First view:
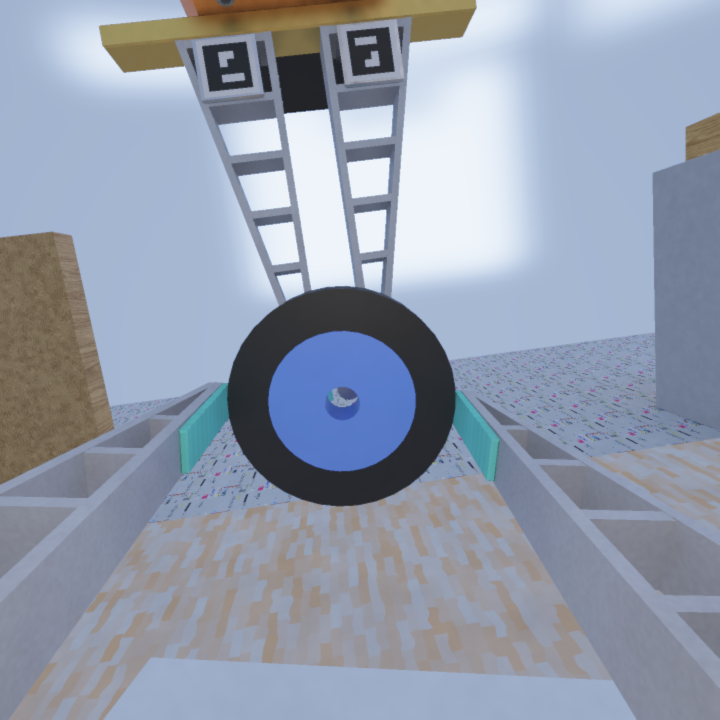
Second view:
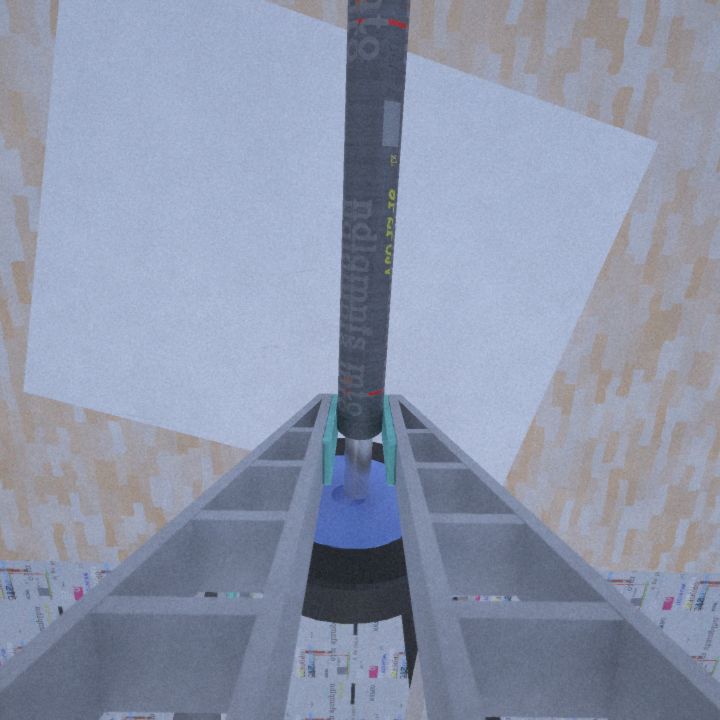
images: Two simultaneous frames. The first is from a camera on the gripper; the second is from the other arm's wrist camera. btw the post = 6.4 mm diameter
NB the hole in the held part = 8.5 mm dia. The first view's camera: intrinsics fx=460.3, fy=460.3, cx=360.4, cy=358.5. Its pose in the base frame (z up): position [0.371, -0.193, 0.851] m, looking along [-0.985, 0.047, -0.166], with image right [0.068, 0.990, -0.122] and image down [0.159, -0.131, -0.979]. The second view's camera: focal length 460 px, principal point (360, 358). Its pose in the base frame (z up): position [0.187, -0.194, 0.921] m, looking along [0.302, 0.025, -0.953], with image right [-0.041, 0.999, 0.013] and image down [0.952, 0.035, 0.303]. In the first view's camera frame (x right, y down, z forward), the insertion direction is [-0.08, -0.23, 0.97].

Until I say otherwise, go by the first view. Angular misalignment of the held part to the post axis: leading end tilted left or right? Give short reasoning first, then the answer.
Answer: Leading end at (342, 391)
10 mm back along its center line: (342, 404)
If it were straight, that would be at (344, 404)
The difference has a component of 2.0 px left
At about 4.17 px/mm, that's 2.0 / 4.17 = 0.5 mm
Its rear end leans asin(0.5 / 10) = 3° that way, so its leading end points right
=> Right

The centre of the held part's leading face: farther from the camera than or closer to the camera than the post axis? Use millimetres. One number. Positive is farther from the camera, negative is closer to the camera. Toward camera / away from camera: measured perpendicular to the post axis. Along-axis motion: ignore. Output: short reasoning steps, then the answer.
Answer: The first view: leading end at (342, 391), post at (349, 388)
The second view: leading end at (348, 495), post at (356, 491)
Let g be the gap along the axis, d the offset away from the first view's camera, and s the offset to the right in the first view
s ≈ -1.9 mm
In the first view it looks 0.6 mm out along the axis: 0.3 g + 0.95 d + 0.02 s = 0.6
In the second view it looks 1.0 mm out along the axis: 0.79 g - 0.61 d - 0.01 s = 1.0
Solving: g = 1.4 mm, d = 0.2 mm
=> 0.2
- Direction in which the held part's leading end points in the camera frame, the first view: [-0.03, -0.23, 0.97]
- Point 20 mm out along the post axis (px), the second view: (353, 554)
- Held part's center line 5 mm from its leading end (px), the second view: (347, 511)
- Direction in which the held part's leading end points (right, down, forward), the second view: [0.09, -0.93, -0.36]
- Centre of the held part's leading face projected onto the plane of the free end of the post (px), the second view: (348, 490)
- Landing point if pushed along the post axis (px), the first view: (342, 390)

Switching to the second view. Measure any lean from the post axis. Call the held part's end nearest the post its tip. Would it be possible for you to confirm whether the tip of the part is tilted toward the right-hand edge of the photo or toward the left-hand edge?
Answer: It is tilted toward the right-hand edge.

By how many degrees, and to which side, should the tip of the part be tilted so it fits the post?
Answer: 3° to the left
